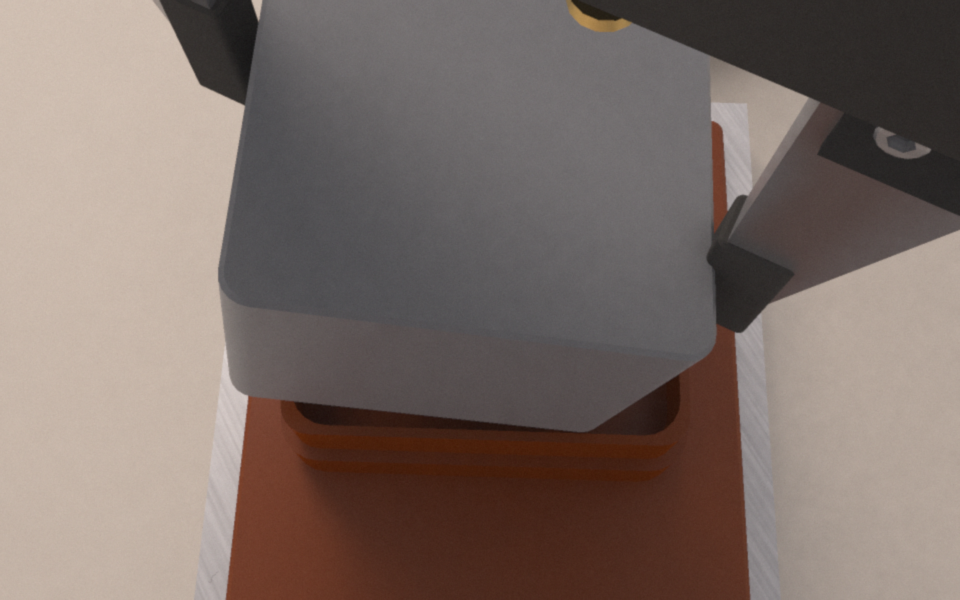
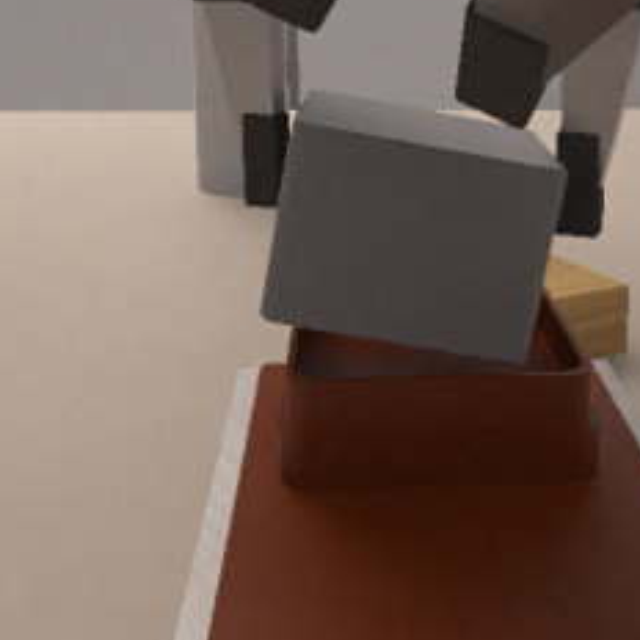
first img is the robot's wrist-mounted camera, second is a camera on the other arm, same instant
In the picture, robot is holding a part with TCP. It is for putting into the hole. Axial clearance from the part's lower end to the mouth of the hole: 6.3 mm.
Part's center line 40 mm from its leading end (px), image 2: (425, 132)
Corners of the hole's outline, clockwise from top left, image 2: (303, 288), (538, 282), (587, 371), (292, 379)
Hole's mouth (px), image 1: (490, 247)
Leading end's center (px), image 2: (391, 302)

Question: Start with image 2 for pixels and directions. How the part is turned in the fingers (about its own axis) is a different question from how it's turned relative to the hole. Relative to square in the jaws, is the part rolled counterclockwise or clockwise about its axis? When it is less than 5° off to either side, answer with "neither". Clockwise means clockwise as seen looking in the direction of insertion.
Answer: Counterclockwise
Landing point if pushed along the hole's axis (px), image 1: (435, 256)
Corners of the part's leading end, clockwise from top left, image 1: (281, 63), (603, 117), (597, 430), (230, 391)

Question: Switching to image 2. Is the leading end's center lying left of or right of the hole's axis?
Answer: Left
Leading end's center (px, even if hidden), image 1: (434, 241)
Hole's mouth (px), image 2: (430, 325)
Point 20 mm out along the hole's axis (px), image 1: (493, 195)
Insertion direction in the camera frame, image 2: [0.00, 0.98, 0.21]

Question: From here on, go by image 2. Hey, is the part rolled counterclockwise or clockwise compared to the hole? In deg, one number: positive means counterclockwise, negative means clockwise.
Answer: -2

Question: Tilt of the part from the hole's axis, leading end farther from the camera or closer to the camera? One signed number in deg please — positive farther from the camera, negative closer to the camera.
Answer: -1

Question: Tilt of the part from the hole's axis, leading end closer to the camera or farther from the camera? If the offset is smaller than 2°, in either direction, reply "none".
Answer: none

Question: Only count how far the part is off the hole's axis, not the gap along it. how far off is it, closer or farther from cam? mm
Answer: closer, 2.3 mm

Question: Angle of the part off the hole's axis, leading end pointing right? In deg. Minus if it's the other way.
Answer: -11

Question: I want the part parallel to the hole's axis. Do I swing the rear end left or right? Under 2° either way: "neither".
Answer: Left
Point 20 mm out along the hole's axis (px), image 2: (430, 241)
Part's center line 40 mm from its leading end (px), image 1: (489, 114)
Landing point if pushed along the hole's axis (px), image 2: (392, 328)
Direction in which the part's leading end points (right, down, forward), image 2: [-0.19, 0.96, 0.19]

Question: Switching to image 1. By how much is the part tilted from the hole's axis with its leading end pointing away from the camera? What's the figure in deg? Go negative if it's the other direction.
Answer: 0
